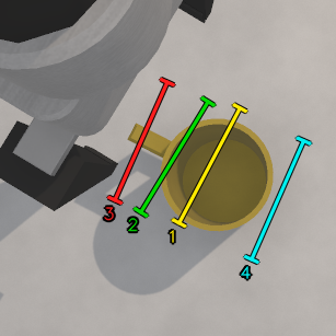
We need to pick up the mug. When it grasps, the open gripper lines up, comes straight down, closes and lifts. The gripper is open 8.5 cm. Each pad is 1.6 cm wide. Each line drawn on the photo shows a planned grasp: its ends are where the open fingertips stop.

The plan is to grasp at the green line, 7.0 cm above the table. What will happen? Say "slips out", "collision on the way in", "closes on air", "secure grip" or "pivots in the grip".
secure grip
